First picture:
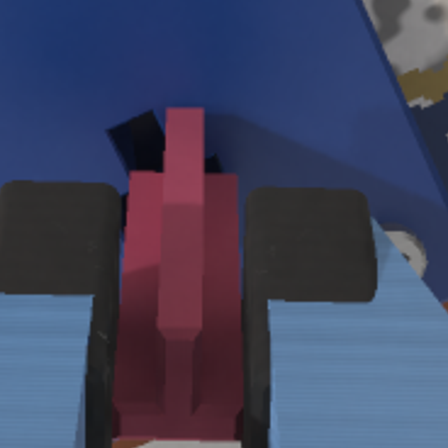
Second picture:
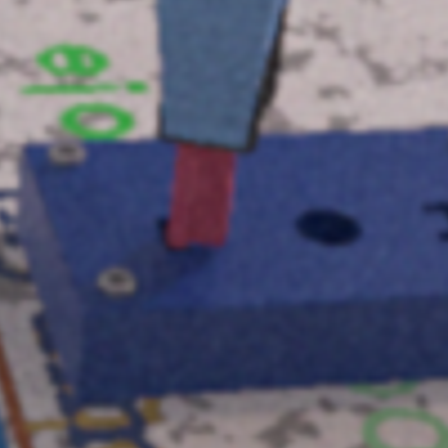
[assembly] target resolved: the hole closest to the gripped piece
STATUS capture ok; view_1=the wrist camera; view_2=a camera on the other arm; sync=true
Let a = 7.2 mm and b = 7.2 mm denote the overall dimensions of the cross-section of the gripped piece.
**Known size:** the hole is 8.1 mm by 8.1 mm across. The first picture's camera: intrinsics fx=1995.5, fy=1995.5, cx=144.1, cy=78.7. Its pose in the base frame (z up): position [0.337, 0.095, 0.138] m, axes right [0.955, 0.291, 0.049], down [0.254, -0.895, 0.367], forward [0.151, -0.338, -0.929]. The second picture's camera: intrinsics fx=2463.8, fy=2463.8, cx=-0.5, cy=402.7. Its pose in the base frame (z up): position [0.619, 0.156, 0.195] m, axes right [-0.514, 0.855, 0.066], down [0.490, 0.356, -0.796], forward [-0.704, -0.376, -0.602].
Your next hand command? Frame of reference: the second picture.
Swing the gripped piece's back end 4.6° toward the viewer, pivoting on its tip. Turn it 25.3° anticlockwise, as seen from its back end. Shift the gripped piece 0.1 cm to the left and 0.2 cm away from the viewer. Then guide it straight in.
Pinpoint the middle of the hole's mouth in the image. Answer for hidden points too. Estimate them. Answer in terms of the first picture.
[155, 170]
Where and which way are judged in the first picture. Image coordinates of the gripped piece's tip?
[183, 153]
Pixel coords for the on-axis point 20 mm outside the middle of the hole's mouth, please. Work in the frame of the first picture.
[173, 310]
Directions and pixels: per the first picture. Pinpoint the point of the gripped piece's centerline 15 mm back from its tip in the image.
[181, 261]
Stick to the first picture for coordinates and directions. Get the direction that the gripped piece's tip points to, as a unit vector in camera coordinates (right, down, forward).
[0.03, -0.40, 0.92]
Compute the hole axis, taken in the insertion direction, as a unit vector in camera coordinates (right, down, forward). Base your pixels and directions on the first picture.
[-0.05, -0.37, 0.93]
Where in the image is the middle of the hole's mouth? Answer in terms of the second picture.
[190, 233]
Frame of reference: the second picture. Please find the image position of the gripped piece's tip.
[198, 239]
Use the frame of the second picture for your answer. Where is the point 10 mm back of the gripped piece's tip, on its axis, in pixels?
[205, 173]
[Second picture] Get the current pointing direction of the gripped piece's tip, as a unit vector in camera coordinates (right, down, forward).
[-0.05, 0.84, 0.53]
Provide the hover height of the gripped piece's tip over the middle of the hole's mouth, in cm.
0.1
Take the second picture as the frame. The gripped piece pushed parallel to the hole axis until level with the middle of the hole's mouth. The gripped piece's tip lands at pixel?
[198, 243]
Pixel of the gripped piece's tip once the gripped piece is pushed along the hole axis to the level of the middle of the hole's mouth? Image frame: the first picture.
[183, 150]
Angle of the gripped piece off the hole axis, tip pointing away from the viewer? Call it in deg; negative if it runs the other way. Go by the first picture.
-1.4
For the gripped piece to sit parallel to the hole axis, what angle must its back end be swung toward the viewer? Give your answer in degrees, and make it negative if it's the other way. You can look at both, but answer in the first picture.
1.4
